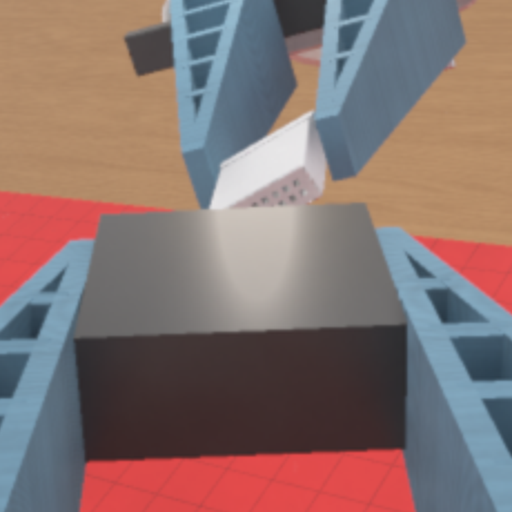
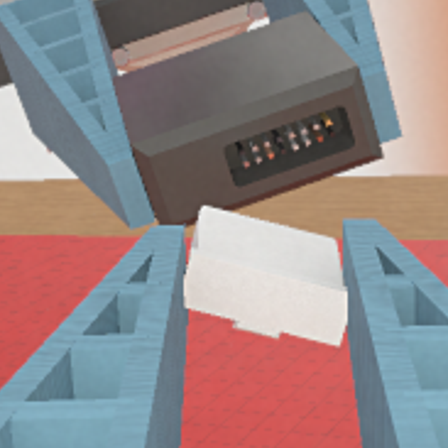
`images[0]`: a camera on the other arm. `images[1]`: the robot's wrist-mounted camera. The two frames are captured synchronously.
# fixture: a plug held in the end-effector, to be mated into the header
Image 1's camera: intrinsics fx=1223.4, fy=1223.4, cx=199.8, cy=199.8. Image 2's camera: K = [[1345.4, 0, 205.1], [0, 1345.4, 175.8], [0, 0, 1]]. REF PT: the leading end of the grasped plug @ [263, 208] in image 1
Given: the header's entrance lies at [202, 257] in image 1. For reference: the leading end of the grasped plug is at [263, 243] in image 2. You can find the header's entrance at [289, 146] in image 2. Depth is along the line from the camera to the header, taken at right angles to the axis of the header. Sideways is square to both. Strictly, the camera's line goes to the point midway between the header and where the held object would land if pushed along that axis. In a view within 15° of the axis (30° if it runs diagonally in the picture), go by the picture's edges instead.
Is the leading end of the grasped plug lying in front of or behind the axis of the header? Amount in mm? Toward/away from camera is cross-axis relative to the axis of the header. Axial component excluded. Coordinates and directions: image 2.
Behind, 0.6 mm

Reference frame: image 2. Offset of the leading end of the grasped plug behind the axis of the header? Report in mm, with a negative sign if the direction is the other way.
0.6

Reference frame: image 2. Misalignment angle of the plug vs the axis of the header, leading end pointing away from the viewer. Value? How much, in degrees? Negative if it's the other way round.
8

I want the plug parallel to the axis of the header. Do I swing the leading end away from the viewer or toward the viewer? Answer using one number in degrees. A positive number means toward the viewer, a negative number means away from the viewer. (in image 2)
8

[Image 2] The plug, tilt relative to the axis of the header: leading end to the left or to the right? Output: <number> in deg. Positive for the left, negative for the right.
-7

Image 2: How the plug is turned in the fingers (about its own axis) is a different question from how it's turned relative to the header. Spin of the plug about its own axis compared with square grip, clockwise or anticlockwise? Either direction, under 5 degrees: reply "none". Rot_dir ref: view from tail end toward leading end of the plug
Clockwise

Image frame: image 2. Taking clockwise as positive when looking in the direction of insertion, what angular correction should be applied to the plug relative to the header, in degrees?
-32°

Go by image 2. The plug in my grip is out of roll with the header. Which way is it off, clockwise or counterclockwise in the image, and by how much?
Clockwise, by 32°.
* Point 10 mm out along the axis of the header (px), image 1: [202, 230]
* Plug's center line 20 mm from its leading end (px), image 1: [274, 155]
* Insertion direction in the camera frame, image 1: [0.00, 0.35, -0.94]
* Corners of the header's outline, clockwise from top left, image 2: [221, 146], [344, 104], [356, 146], [235, 188]
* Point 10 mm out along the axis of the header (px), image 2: [303, 168]
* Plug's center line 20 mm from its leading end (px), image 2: [265, 297]
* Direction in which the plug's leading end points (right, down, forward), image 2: [0.03, -0.28, 0.96]
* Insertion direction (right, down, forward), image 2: [-0.14, -0.34, 0.93]
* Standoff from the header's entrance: 24.7 mm
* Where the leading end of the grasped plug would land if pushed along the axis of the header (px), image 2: [233, 181]
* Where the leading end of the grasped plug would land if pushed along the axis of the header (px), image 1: [271, 269]

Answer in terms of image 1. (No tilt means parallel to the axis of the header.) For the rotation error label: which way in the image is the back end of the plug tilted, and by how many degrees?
Right, 8°

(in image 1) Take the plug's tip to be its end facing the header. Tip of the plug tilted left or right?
Left
